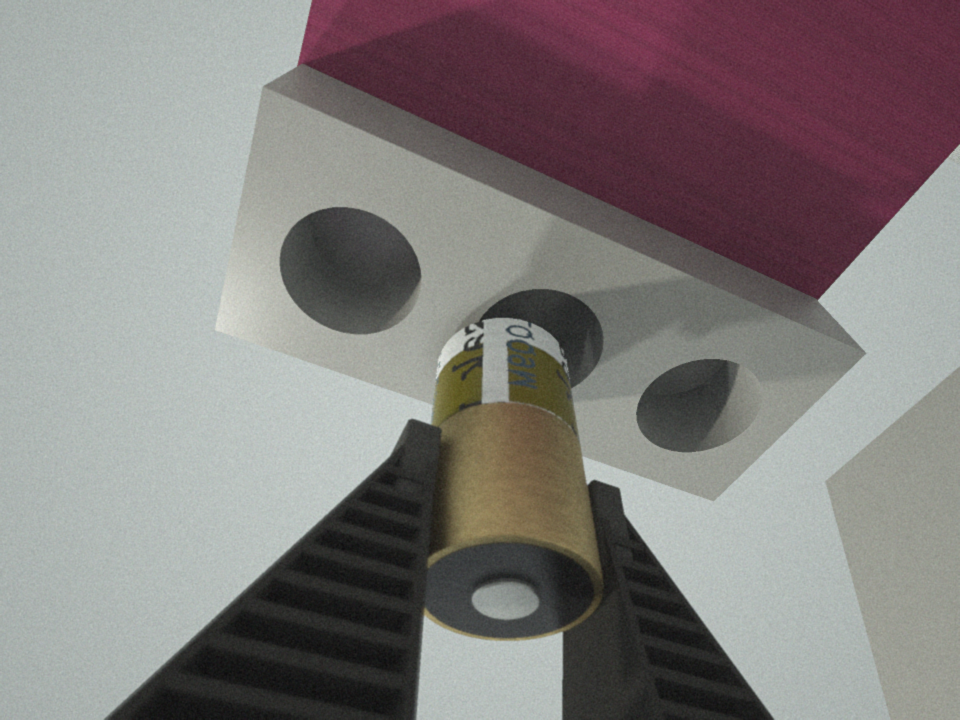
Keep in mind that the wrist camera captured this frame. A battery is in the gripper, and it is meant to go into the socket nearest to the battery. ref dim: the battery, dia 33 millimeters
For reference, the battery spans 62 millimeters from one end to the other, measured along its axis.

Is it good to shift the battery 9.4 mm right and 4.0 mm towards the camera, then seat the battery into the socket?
Yes. It's already straight, so go ahead.
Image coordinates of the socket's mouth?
x=537, y=346
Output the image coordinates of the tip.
x=502, y=371
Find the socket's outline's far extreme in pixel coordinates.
x=539, y=397
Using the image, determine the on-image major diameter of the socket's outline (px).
132 px
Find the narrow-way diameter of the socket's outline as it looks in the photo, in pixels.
107 px
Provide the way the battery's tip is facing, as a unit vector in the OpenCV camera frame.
[0.02, -0.61, 0.79]
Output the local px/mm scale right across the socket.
3.9
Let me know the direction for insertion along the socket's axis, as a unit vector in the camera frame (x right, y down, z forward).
[0.02, -0.58, 0.81]
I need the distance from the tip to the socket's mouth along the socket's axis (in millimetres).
4.2 mm
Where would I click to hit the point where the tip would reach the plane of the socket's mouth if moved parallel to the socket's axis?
x=501, y=361
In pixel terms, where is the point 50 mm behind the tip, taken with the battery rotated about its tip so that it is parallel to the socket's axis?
x=505, y=534
